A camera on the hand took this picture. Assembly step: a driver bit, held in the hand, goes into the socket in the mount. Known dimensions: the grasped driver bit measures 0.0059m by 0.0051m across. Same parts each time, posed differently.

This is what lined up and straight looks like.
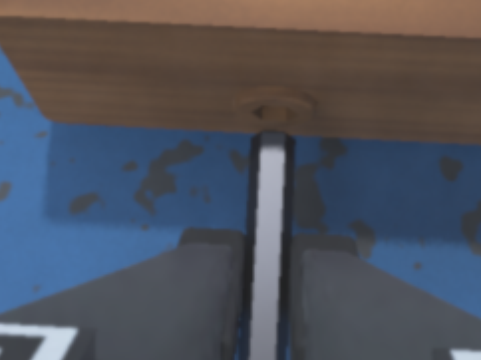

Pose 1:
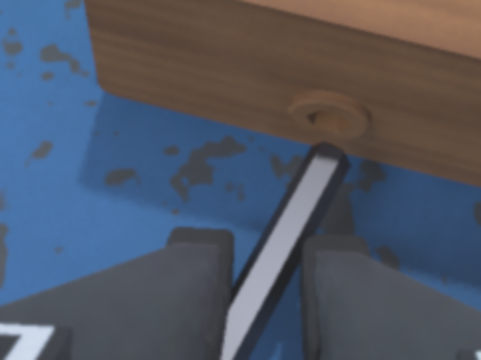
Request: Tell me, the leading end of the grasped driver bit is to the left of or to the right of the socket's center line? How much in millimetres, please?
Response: right, 1.4 mm
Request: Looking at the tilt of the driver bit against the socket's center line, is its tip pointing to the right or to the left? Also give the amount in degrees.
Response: right, 14.6 deg
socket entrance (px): (328, 121)
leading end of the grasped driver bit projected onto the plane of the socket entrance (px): (338, 127)

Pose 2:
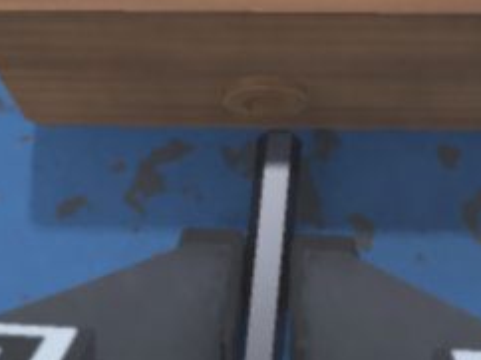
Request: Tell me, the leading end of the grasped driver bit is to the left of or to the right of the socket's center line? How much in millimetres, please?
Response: right, 1.8 mm
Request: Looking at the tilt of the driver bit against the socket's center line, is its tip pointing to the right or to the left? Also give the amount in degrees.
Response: right, 5.2 deg
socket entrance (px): (265, 104)
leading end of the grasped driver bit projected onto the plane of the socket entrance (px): (279, 117)

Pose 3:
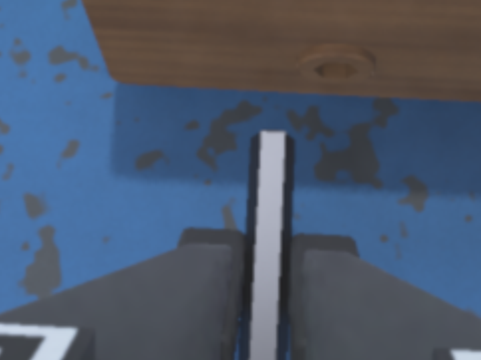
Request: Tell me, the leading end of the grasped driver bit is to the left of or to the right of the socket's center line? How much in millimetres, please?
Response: left, 8.1 mm
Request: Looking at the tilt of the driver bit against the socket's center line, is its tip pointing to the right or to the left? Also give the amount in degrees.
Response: left, 0.1 deg
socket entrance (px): (335, 70)
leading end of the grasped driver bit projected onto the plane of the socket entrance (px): (276, 57)

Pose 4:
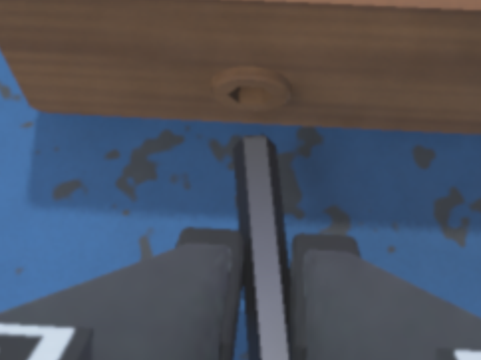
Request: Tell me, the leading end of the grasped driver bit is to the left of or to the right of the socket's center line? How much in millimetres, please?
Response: right, 0.9 mm
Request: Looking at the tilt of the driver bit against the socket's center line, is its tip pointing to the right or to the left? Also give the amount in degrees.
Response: left, 6.9 deg
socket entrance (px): (250, 95)
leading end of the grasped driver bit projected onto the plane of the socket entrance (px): (256, 101)

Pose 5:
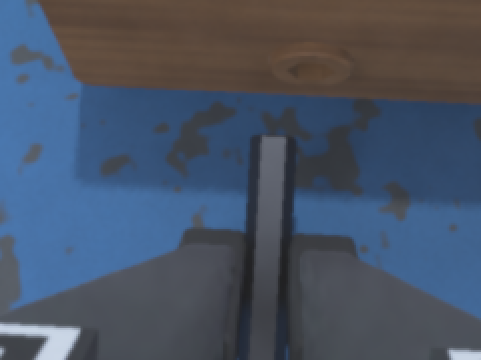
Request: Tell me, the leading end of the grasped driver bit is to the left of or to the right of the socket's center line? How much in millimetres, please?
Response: left, 4.4 mm
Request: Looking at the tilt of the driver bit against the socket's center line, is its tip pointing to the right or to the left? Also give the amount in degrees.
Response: right, 0.6 deg
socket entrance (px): (311, 71)
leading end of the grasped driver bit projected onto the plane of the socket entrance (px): (277, 69)
